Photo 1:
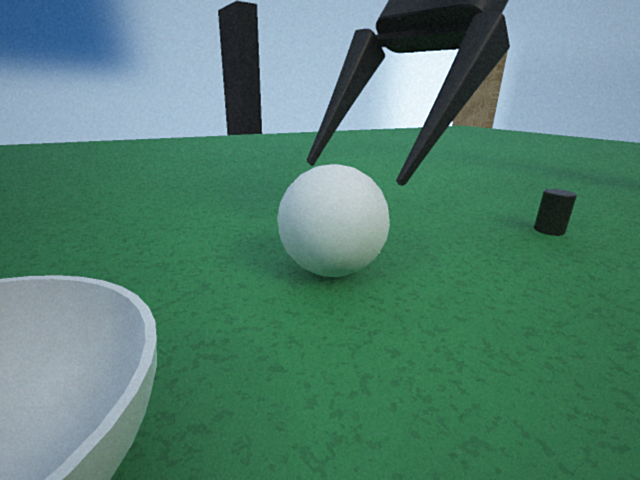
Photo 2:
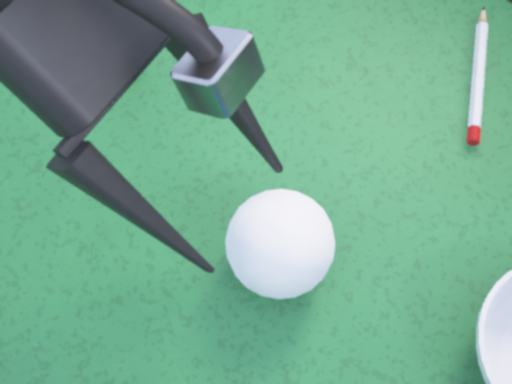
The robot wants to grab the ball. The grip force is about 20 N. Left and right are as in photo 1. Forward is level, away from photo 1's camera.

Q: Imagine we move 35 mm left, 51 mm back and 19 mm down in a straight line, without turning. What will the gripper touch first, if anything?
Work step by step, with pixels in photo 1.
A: Path of the gripper's tip: [349, 172] to [293, 224]
Height above the table: 64 mm to 45 mm
Nothing is in the way.
Answer: Nothing
